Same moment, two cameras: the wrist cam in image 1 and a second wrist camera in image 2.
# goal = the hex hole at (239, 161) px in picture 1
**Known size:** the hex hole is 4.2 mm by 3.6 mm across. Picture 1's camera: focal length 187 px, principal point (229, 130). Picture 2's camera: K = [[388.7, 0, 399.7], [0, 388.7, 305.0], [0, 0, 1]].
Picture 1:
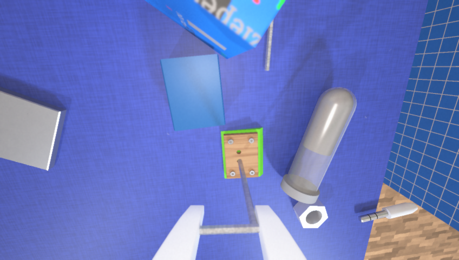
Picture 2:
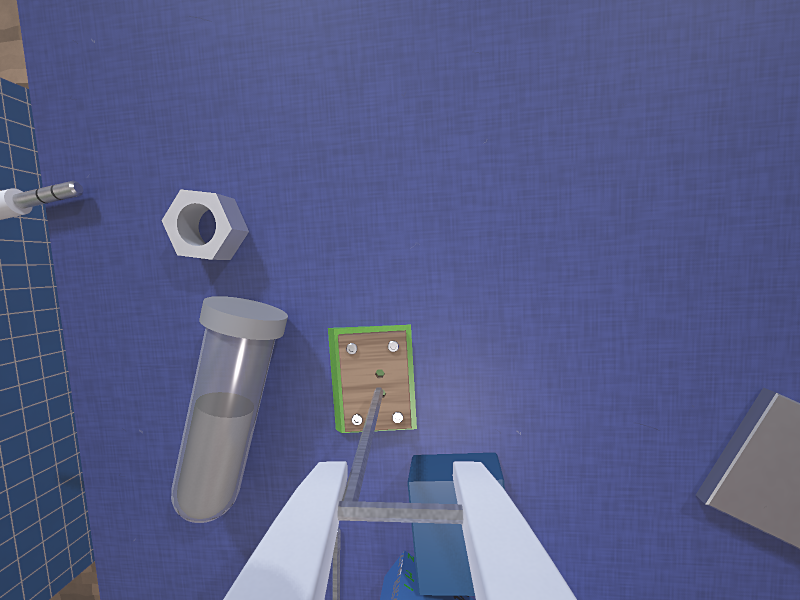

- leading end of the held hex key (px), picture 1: (239, 160)
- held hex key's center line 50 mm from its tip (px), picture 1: (248, 200)
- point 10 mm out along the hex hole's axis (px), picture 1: (239, 167)
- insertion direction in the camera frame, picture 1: [-0.01, -0.32, 0.95]
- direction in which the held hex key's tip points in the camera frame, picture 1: [-0.04, -0.27, 0.96]
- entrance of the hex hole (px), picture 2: (379, 373)
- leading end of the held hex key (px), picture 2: (379, 391)
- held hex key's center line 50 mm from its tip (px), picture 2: (360, 461)
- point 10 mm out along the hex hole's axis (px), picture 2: (378, 381)
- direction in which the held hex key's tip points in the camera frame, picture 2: [0.04, -0.15, 0.99]
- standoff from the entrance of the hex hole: 7.6 mm
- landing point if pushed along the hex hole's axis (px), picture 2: (380, 385)
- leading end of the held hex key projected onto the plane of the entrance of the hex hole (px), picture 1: (239, 156)
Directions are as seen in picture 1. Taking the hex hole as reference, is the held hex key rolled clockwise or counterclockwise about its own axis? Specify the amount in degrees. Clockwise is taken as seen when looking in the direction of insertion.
clockwise, 3.4°
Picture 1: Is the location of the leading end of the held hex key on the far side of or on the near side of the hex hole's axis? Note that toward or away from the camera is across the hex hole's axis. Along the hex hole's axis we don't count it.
near side
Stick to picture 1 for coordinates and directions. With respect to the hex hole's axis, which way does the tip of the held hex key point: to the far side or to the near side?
far side
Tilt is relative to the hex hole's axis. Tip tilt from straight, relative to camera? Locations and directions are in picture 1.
2.5° away from the camera.
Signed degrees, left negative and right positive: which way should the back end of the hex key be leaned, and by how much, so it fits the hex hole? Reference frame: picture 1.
-2.4°
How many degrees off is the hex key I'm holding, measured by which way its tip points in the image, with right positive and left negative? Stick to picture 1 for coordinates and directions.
-2.4°
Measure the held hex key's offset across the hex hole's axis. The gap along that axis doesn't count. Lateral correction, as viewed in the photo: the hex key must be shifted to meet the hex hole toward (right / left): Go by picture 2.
Left
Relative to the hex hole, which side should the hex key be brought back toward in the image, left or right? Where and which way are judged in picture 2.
Left
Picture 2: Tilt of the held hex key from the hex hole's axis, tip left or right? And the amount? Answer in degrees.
right, 1.5°
